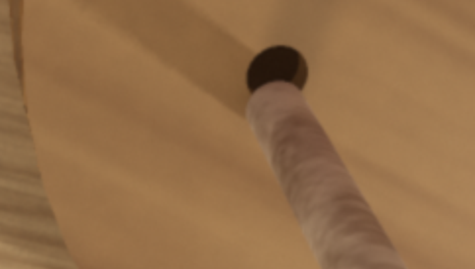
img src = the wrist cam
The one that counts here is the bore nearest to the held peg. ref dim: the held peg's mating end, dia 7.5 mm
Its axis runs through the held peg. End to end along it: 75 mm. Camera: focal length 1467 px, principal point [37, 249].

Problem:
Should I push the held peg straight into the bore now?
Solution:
No. Move the held peg 0.0037 m up in the image. Then slide it straight in.
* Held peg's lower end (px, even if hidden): [274, 107]
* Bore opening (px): [277, 75]
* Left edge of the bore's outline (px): [246, 76]
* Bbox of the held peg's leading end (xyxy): [250, 84, 299, 129]
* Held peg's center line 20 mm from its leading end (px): [313, 177]
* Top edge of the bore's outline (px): [279, 45]
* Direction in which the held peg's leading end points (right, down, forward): [-0.07, -0.48, 0.87]
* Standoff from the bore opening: 0.0013 m
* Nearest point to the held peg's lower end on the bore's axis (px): [279, 79]
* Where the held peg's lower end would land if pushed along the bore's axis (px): [272, 103]
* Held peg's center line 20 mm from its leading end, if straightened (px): [317, 172]
